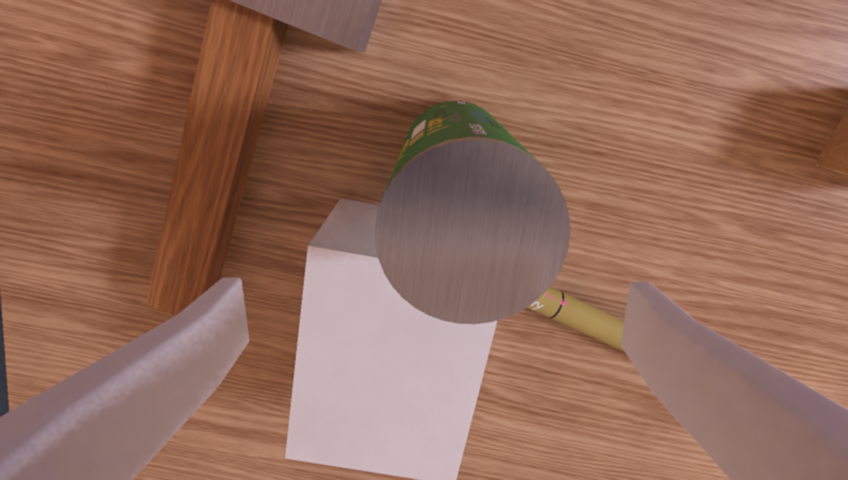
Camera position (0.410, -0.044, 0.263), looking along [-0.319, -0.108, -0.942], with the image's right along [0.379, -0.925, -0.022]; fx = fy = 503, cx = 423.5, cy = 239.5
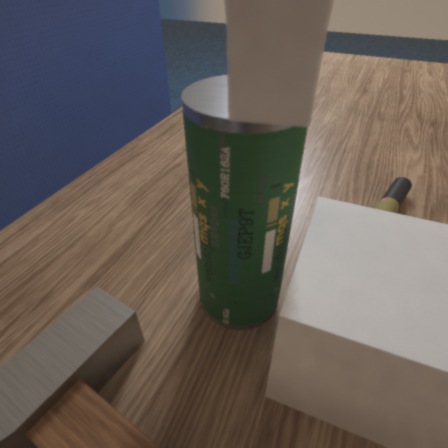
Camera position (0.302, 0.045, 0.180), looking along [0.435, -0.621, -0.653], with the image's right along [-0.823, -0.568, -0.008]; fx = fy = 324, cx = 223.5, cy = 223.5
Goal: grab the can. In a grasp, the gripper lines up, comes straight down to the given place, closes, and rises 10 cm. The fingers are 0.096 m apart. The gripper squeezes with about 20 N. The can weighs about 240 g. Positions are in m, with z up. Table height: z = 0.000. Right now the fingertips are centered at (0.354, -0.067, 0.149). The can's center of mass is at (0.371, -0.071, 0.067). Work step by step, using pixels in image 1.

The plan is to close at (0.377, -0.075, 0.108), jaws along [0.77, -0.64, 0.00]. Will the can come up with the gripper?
Open fingertips: (357, 265) and (632, 130)
Their height above the table: 0.108 m
Way in: clear.
The fingers overlap it by 0.026 m from their tips.
Width at the pads: 0.054 m
Once gripped, the pads press on it head-on.
Weight: about 240 g
Center of mass: (460, 181), 0.001 m horizontally from the middle of where it's gripped
The pads can hold that.
Answer: Yes
